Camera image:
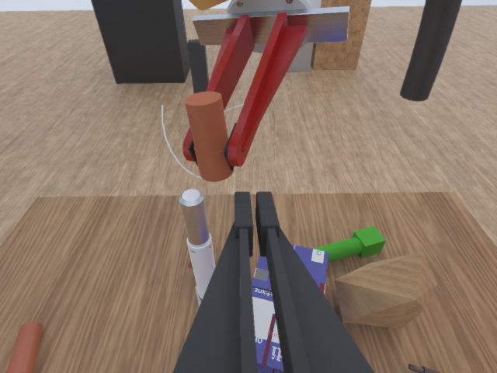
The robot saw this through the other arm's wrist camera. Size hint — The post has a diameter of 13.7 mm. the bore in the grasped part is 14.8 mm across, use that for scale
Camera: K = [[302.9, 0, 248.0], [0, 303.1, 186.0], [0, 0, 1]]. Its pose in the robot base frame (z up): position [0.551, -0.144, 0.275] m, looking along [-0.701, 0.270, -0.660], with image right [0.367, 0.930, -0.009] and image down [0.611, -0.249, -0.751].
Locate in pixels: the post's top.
[191, 194]
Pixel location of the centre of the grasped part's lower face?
[217, 172]
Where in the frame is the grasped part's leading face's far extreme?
[215, 163]
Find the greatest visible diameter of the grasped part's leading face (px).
34 px
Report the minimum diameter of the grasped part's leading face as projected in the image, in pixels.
18 px
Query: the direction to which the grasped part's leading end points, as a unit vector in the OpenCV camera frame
[0.10, 0.80, 0.60]
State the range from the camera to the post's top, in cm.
17.0 cm
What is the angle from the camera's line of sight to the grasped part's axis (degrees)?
56.9°
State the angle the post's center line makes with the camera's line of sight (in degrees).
48.2°
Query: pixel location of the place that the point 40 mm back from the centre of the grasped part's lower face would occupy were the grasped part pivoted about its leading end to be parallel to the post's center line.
[210, 102]
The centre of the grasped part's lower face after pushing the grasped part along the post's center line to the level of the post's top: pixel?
[218, 189]
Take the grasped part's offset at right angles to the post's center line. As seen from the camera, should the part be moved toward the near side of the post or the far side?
near
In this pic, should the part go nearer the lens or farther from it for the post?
Nearer
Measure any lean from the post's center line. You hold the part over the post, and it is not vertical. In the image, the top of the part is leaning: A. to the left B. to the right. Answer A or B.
A
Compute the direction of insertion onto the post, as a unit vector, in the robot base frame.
[0.00, 0.00, -1.00]
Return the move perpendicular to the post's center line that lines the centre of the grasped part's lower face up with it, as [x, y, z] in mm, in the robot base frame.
[-1.4, -15.5, 0.0]
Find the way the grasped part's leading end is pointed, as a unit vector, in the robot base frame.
[0.10, 0.05, -0.99]
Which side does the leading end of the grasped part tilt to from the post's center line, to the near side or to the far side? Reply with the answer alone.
Near side
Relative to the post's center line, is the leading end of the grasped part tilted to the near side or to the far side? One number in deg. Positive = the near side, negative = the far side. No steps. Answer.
5.3
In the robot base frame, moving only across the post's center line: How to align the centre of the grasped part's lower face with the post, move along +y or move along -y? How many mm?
-y, 15.5 mm
